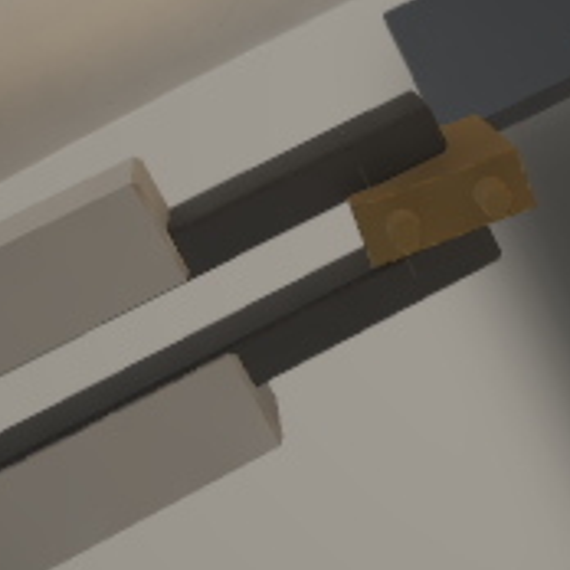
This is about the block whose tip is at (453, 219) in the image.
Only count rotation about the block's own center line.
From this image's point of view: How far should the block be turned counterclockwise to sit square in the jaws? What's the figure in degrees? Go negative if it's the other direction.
+7
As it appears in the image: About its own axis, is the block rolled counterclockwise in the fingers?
no
